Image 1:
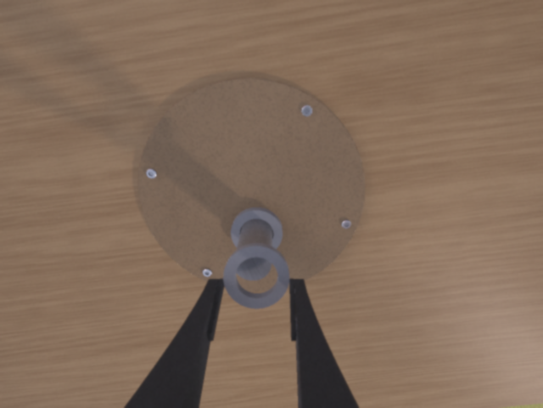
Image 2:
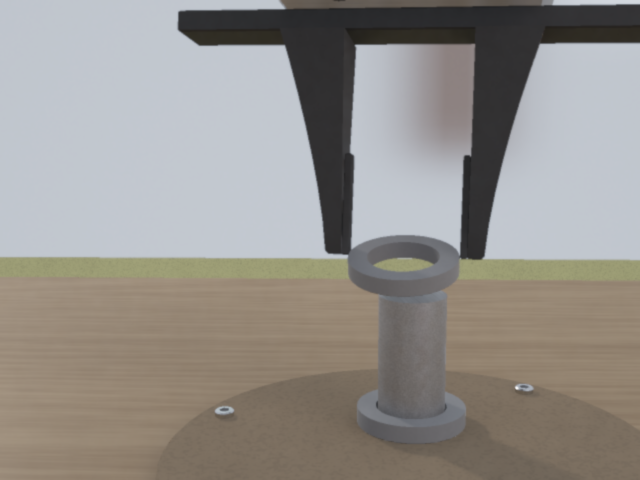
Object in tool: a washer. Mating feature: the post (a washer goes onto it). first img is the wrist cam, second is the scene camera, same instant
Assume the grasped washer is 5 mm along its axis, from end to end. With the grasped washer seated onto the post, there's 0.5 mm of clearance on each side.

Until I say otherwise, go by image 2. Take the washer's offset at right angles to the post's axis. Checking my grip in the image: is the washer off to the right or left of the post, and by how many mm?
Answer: Left, 2.6 mm

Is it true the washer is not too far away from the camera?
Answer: No

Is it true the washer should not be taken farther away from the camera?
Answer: Yes

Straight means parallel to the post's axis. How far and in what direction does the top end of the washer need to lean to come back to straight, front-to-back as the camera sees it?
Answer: 12.0° away from the camera
